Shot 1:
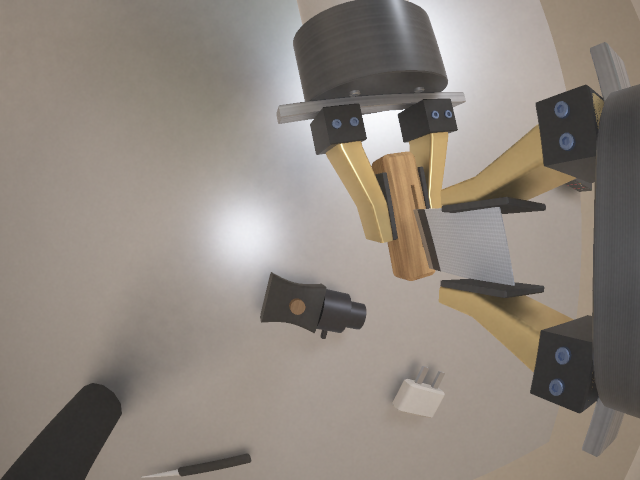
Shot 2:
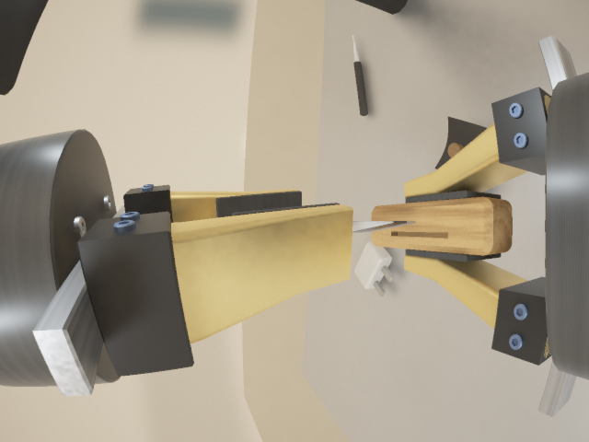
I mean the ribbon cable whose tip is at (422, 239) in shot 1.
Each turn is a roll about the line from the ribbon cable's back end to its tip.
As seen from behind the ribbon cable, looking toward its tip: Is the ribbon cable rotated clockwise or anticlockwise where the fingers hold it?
anticlockwise
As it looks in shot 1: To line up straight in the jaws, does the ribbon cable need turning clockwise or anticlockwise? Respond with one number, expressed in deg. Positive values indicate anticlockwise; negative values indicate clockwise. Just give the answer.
-21
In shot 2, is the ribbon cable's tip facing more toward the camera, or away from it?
away
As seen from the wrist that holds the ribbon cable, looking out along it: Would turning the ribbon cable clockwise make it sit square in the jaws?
yes
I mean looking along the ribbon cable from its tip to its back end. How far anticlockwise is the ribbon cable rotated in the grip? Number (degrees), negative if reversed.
-21
